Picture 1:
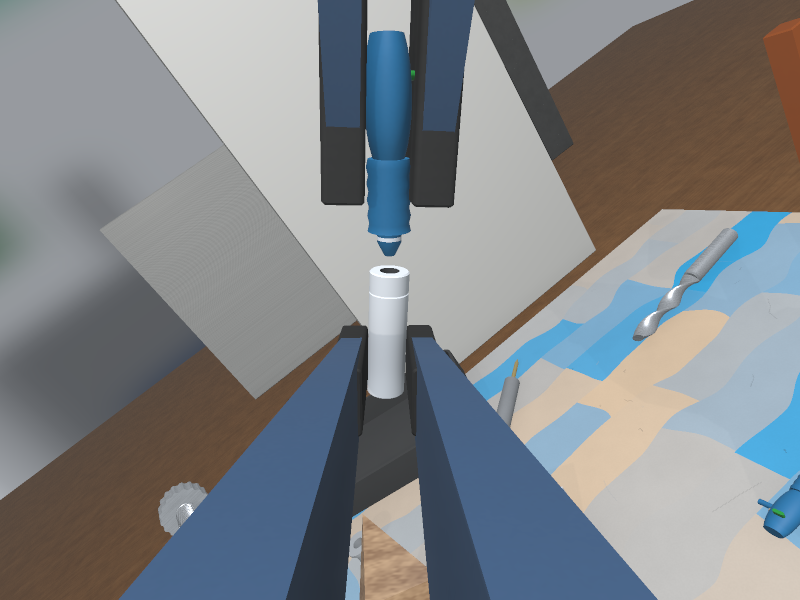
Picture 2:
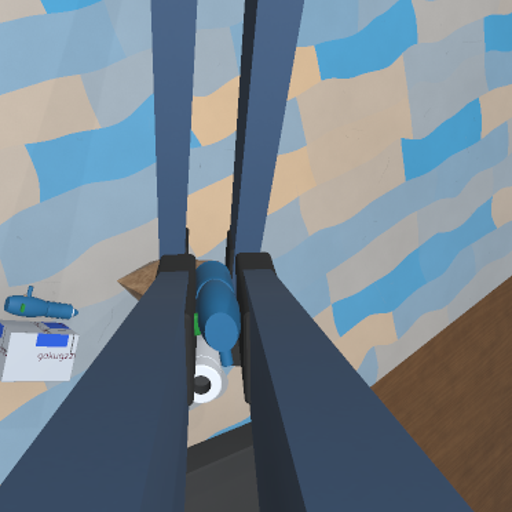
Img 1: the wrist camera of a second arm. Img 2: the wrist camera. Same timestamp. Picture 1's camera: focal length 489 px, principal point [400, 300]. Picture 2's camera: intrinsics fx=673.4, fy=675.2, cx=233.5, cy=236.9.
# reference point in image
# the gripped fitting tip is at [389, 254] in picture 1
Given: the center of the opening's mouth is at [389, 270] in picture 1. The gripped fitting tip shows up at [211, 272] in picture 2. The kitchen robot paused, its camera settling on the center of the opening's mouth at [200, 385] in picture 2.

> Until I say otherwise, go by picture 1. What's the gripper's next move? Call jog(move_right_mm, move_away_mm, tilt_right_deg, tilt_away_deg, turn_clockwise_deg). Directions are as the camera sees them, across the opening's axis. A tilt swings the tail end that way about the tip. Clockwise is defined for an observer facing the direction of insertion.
jog(0.2, 37.7, 3, 2, 0)
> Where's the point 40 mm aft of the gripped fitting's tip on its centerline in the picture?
[387, 42]
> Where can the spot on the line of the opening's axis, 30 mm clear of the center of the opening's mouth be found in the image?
[393, 165]
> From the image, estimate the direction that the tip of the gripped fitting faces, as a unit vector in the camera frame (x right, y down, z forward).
[0.00, 0.93, 0.38]
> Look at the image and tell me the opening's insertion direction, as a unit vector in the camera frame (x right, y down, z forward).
[-0.04, 0.94, 0.35]
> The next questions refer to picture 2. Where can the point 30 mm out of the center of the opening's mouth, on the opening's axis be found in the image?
[199, 442]
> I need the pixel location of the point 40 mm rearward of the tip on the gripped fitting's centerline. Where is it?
[220, 329]
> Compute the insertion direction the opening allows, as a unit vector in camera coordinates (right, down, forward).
[-0.03, -0.24, 0.97]
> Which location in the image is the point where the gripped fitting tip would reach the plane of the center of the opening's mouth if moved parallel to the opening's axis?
[210, 256]
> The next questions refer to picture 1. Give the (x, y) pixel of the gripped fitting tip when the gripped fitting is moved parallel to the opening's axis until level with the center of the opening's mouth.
[387, 320]
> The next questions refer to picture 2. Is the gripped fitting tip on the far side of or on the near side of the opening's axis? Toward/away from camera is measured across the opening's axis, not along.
Near side
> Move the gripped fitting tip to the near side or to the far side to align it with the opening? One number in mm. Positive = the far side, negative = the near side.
37.7
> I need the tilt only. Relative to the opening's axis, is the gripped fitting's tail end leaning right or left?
Right
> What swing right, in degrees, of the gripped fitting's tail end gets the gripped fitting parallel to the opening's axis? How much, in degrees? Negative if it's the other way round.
-2.6
